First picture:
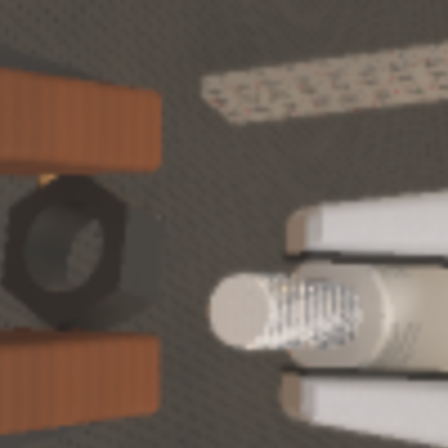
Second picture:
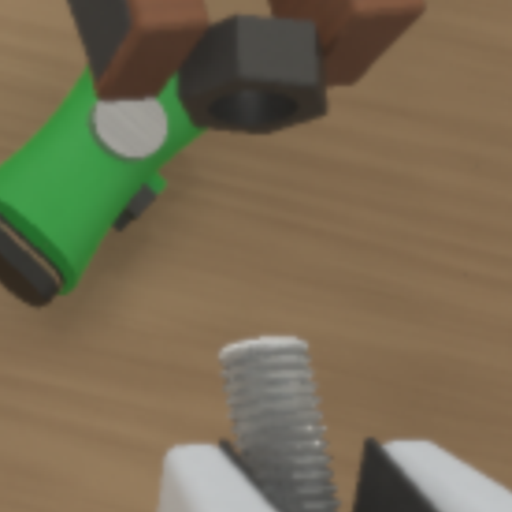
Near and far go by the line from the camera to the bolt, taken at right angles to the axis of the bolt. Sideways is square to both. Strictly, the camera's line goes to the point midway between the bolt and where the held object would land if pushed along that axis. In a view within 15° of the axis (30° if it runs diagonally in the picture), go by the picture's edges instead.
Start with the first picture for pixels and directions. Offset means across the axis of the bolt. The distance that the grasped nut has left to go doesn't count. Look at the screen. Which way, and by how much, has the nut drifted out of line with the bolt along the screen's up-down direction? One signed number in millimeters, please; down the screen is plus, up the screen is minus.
-4 mm
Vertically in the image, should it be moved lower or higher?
Lower
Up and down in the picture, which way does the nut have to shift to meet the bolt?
Down
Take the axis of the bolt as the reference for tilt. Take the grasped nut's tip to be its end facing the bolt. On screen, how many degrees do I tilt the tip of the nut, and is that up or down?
8°, up
